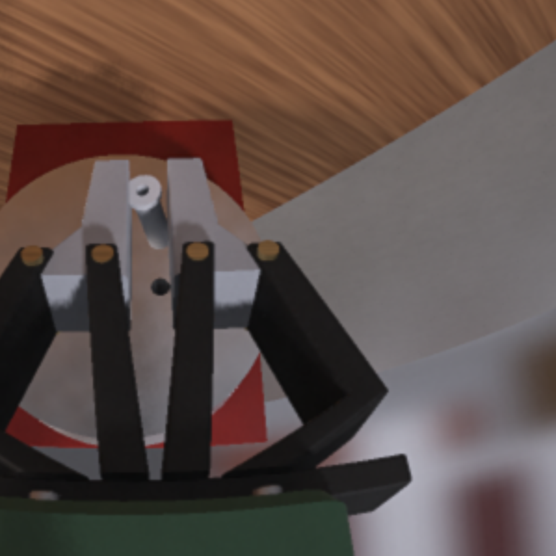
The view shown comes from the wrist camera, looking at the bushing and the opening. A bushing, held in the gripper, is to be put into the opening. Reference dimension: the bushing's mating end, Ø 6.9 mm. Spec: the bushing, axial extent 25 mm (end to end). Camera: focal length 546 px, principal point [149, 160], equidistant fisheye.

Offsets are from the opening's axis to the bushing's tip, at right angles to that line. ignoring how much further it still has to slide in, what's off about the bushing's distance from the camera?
it's too close
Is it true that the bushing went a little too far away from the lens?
No
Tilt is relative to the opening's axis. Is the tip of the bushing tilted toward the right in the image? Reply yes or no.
yes
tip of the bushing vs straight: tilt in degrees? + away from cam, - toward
-3°
